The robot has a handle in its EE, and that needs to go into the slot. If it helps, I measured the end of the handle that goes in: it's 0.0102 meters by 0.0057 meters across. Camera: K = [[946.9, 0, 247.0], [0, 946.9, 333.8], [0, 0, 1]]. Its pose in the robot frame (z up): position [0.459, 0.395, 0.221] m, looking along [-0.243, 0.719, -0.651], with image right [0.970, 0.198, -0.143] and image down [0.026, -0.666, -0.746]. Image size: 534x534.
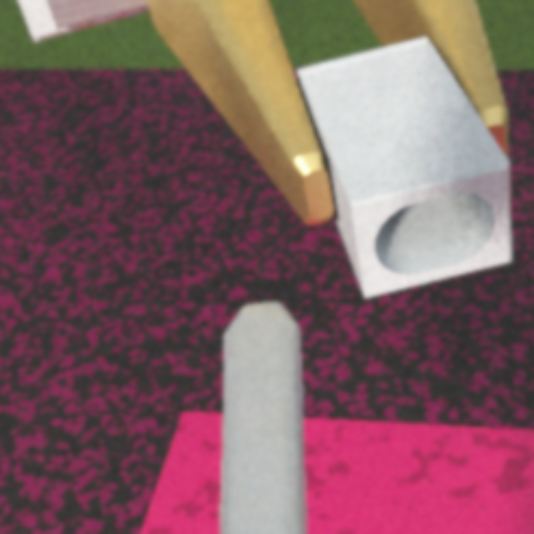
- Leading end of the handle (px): x=262, y=311
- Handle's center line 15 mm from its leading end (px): x=263, y=403
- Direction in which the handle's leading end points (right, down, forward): [0.01, -0.80, 0.61]
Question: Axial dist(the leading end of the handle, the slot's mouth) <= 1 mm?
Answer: Yes
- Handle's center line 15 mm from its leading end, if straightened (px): x=280, y=388
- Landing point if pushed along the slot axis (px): x=261, y=307
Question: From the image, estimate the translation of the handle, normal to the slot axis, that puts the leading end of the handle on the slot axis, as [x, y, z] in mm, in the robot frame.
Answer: [23.0, 7.9, 6.5]
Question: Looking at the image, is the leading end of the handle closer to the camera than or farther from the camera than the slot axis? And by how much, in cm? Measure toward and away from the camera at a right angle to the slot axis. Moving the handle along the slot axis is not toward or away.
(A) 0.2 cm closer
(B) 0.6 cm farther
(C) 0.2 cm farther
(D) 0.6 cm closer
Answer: C
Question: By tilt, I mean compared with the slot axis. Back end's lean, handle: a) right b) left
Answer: b
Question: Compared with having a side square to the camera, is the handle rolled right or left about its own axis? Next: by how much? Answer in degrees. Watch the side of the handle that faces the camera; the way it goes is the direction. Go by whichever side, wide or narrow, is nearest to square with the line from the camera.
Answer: 11° left
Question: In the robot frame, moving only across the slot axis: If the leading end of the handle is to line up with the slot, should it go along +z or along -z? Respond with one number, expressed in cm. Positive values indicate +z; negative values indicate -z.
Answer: 0.7
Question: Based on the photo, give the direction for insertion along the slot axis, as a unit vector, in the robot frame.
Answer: [-0.33, 0.94, 0.03]
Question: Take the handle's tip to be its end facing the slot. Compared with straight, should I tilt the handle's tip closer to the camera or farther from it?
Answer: Farther from the camera.
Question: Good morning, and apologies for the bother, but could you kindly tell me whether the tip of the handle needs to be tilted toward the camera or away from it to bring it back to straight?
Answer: Away
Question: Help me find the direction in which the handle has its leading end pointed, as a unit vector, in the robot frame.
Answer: [-0.16, 0.97, 0.20]
